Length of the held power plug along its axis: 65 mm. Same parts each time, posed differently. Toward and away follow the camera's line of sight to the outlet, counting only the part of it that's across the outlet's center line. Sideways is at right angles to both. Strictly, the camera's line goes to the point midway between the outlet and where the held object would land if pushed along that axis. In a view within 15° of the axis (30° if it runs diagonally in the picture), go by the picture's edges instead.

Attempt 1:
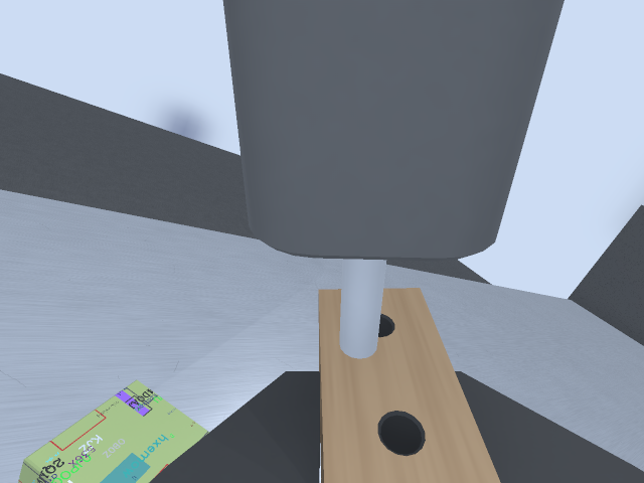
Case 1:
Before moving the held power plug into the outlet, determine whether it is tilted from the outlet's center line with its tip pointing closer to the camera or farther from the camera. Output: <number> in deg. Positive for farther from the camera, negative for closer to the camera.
0
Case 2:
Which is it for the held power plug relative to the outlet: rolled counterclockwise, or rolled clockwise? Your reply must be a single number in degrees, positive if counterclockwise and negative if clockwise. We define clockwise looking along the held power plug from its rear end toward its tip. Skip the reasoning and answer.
-4
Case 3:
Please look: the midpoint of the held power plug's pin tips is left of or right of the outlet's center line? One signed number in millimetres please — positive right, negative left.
-6
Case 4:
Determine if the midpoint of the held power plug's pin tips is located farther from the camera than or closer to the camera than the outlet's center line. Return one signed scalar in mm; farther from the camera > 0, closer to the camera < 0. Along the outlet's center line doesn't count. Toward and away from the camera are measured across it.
2
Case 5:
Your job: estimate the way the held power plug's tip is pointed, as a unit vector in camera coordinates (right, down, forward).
[0.00, 0.86, 0.51]
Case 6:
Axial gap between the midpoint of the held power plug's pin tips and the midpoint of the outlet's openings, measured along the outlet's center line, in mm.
11 mm

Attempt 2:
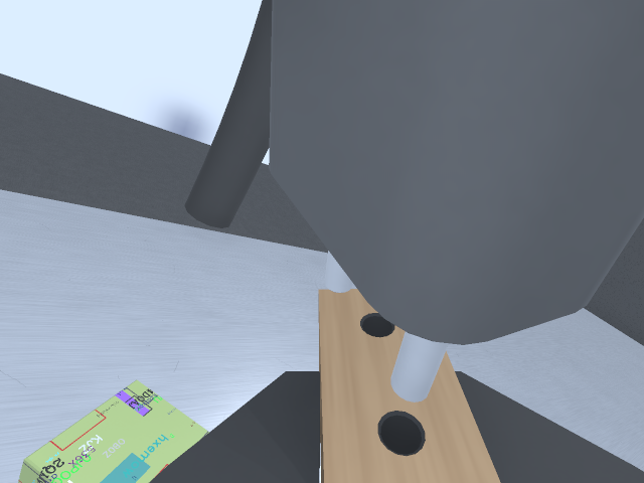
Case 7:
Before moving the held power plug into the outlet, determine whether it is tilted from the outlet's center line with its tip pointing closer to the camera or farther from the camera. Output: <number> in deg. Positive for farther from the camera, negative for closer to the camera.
0
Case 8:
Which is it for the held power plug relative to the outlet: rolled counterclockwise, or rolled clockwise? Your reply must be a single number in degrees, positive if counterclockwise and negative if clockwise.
22
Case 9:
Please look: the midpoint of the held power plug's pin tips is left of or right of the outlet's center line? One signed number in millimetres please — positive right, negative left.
-3
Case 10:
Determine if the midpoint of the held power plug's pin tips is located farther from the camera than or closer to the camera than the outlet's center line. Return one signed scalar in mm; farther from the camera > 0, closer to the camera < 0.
-1
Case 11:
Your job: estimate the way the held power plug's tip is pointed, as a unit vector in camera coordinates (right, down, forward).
[-0.10, 0.84, 0.53]
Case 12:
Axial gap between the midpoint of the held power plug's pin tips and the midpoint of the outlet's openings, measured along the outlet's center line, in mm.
8 mm

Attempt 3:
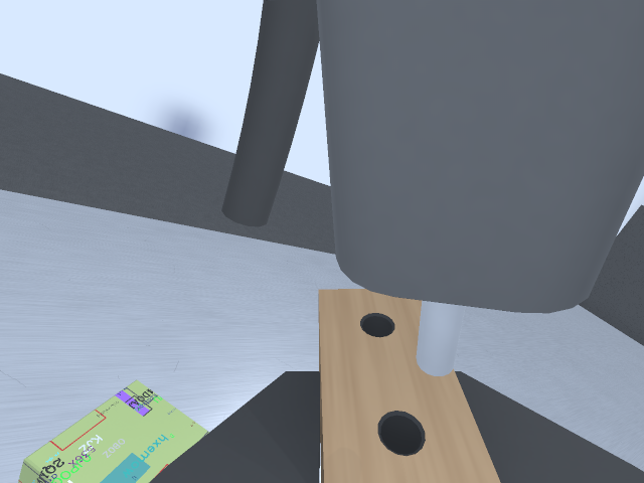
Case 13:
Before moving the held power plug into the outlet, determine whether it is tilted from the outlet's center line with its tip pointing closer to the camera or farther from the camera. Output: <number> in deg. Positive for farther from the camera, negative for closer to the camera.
5
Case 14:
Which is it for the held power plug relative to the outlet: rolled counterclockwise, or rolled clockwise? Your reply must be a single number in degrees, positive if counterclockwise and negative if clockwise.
-17
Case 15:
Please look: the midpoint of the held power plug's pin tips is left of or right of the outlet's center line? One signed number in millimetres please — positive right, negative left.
5
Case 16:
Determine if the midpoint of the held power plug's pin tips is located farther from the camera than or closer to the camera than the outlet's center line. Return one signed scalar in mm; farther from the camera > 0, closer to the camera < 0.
5
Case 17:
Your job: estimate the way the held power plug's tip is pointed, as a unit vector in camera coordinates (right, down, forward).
[0.08, 0.82, 0.57]
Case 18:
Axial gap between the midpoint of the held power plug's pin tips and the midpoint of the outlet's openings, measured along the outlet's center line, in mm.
9 mm

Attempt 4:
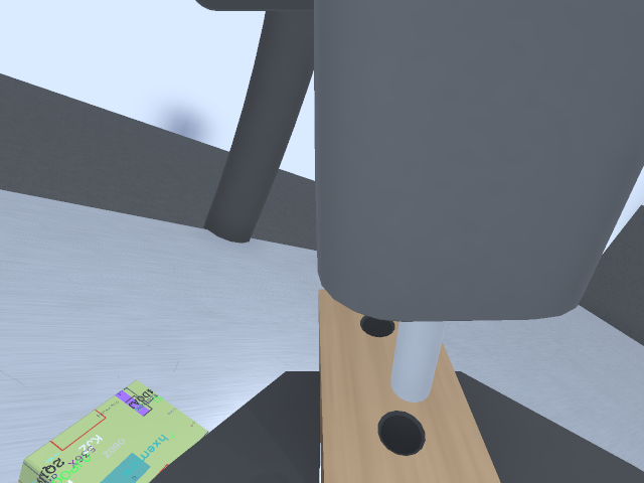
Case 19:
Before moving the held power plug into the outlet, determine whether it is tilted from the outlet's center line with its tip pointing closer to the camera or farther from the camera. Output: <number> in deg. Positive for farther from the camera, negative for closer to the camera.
0
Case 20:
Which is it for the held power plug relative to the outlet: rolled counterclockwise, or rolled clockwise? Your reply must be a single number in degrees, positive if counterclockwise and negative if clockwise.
0
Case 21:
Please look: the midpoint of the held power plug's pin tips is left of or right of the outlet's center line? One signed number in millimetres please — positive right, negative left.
0
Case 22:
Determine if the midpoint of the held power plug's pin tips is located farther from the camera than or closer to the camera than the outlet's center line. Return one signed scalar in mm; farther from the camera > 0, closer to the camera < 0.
0
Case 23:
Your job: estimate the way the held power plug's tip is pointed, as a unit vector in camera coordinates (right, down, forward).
[0.00, 0.86, 0.51]
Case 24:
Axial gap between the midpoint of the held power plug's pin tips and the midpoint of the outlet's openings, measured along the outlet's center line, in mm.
8 mm

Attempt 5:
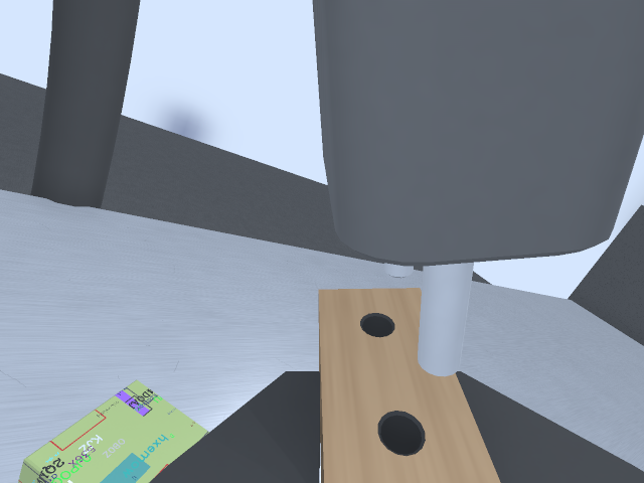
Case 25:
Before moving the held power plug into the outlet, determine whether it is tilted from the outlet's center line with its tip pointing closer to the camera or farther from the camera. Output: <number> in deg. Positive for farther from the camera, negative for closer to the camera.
-2
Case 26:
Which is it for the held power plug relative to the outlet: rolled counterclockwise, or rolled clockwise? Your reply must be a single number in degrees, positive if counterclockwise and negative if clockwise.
1
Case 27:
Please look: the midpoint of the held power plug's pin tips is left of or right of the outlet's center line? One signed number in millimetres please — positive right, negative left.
2
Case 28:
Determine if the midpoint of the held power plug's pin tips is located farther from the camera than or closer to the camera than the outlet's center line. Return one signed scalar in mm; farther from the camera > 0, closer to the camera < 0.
1
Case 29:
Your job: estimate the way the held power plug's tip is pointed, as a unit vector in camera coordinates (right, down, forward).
[0.07, 0.89, 0.45]
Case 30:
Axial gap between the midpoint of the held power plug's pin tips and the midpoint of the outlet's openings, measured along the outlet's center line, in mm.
11 mm

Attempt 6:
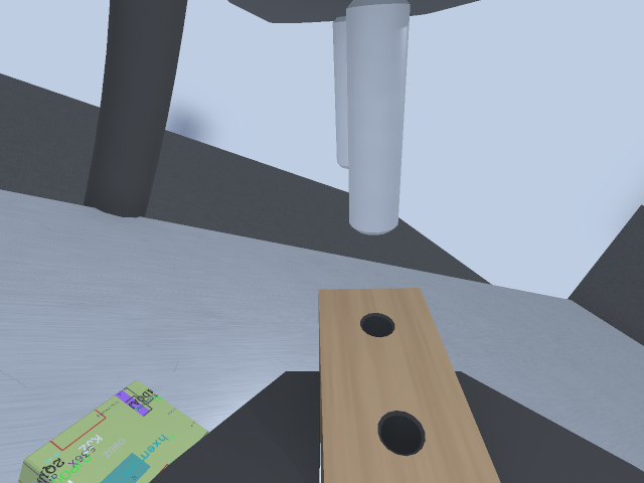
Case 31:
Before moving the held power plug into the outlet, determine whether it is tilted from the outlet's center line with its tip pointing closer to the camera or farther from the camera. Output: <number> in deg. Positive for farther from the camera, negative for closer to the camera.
-2
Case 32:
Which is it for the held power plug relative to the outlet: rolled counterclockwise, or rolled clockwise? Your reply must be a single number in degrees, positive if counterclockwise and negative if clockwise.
0
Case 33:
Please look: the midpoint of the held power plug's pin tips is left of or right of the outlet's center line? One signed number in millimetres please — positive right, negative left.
-6
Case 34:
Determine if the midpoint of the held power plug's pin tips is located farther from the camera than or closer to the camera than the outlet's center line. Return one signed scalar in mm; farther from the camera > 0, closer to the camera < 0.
1
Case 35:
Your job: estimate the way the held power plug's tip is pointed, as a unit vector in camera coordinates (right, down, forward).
[0.05, 0.88, 0.48]
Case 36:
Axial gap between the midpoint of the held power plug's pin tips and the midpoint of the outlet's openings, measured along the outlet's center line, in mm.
28 mm

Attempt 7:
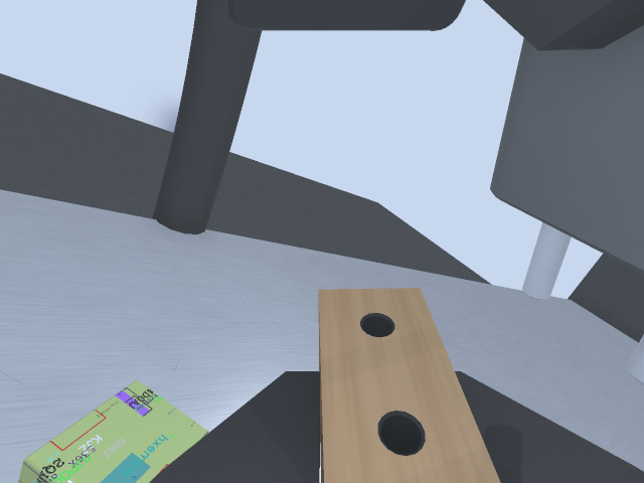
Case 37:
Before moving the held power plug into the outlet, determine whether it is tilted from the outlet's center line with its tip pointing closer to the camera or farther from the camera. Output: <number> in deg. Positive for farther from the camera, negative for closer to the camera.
-3
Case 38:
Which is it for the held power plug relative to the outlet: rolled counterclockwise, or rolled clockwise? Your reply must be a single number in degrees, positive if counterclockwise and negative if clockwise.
14
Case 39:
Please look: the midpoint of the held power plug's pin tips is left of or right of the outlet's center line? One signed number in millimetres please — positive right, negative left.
23
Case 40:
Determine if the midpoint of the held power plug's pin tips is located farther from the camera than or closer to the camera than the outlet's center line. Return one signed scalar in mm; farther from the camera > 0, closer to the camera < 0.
20
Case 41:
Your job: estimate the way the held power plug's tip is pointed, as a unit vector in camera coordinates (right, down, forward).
[0.00, 0.89, 0.46]
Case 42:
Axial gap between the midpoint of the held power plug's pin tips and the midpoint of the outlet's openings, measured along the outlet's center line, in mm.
4 mm

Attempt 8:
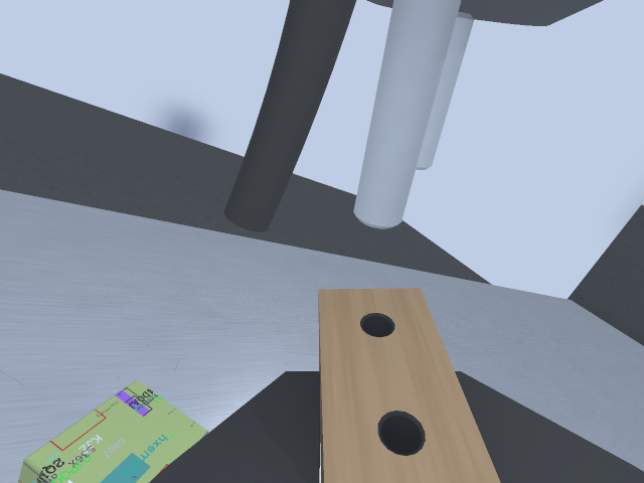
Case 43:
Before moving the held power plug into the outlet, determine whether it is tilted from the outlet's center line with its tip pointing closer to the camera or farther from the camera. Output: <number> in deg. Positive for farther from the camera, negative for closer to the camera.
-2
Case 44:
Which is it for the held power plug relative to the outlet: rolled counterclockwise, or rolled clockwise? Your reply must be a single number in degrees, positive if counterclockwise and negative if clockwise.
-24
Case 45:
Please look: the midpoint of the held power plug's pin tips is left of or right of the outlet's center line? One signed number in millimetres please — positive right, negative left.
-1
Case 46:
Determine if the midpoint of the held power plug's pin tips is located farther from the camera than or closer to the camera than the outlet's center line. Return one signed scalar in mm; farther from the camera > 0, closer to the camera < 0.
1
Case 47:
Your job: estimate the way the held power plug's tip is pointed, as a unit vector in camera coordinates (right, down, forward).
[-0.13, 0.85, 0.51]
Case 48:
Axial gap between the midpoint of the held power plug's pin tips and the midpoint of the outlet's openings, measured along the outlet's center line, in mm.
28 mm
